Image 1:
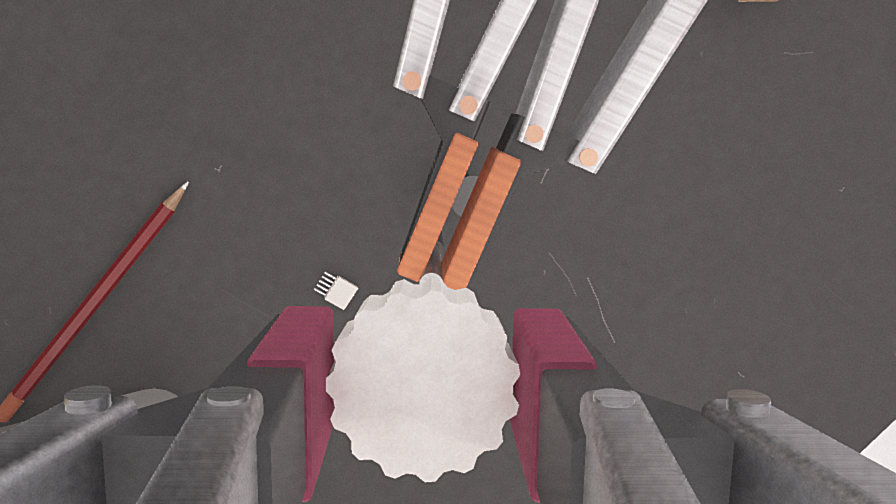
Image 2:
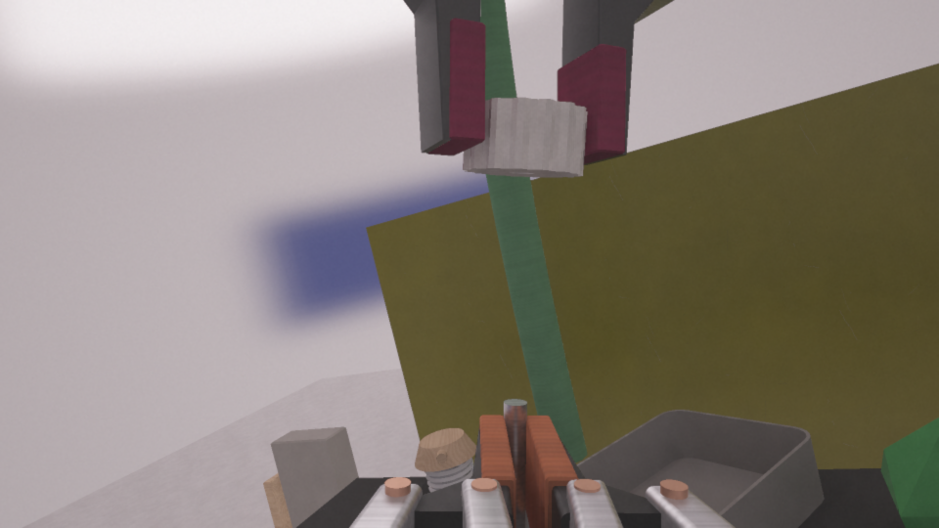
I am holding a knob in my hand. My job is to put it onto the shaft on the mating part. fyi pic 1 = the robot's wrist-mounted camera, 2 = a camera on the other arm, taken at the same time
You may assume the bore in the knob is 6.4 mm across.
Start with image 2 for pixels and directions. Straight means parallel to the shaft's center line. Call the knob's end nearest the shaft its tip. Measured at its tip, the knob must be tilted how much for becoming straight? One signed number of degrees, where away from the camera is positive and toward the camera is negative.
-4.4°
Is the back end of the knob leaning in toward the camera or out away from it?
toward
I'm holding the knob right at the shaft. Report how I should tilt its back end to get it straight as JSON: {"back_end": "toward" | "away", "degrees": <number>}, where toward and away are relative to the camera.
{"back_end": "away", "degrees": 4.4}
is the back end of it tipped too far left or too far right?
right
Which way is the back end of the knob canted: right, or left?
It's canted right.
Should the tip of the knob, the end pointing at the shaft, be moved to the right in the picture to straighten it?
Yes
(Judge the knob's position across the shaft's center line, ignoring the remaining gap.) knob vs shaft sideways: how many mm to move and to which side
1.2 mm, left
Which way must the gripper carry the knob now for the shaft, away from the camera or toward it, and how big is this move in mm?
Toward the camera, 1.2 mm.
